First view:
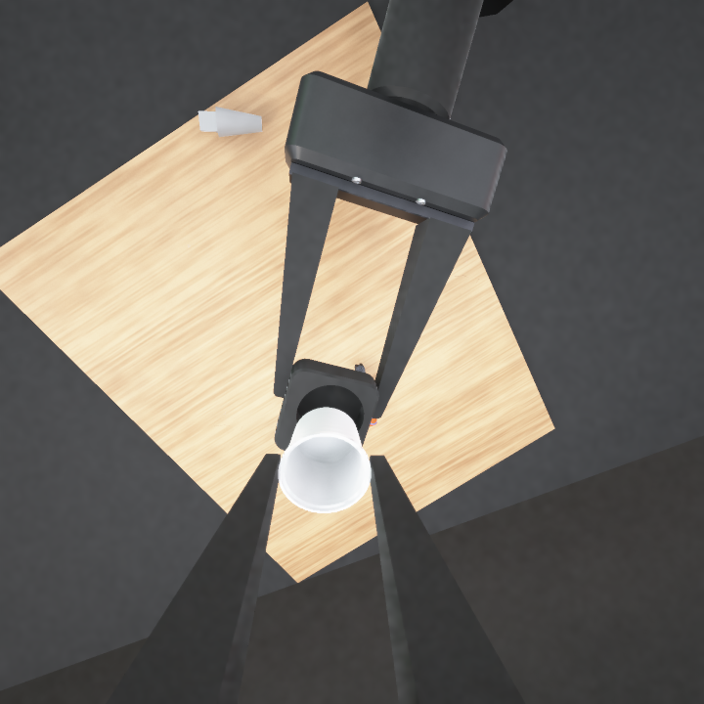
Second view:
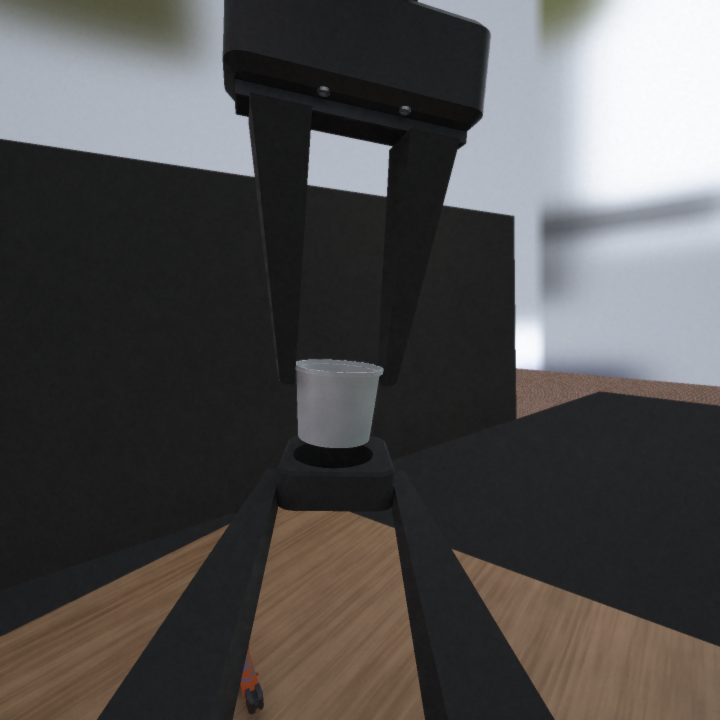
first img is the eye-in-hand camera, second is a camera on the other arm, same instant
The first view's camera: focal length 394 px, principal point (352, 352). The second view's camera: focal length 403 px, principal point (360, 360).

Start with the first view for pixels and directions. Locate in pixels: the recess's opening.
(330, 416)
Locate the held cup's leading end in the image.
(325, 436)
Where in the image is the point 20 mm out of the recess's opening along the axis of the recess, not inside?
(331, 435)
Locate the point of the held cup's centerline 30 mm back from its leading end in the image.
(325, 469)
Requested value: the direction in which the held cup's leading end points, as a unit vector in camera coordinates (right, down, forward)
[-0.05, -0.31, 0.95]
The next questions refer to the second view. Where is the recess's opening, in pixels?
(333, 453)
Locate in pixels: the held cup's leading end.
(333, 436)
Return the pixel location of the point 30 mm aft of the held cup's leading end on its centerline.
(338, 374)
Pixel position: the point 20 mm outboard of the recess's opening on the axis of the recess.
(334, 410)
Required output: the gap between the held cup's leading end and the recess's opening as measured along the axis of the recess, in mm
5 mm
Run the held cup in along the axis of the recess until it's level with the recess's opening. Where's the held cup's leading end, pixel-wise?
(333, 446)
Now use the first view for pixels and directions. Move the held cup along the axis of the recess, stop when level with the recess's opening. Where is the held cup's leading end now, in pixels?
(325, 431)
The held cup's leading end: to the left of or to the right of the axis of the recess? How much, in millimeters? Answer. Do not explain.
left, 3 mm
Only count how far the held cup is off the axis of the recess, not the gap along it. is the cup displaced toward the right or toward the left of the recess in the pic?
toward the left
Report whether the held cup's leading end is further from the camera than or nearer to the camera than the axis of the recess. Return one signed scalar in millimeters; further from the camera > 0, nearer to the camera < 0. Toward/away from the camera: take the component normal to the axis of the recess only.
+9
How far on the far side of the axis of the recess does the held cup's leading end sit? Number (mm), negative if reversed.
+9
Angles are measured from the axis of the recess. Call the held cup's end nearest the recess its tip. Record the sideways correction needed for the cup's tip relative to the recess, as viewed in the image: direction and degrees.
Left, 2.1°
